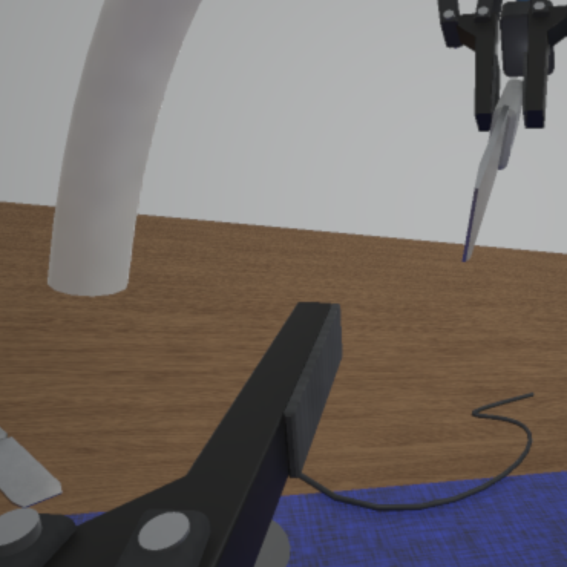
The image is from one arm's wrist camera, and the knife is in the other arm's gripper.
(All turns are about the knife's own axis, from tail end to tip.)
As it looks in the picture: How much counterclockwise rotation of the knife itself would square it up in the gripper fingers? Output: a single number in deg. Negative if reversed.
15
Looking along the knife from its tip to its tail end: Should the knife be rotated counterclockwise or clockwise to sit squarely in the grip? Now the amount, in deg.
counterclockwise, 15°
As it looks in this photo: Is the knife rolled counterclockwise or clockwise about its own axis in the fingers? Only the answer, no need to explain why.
clockwise
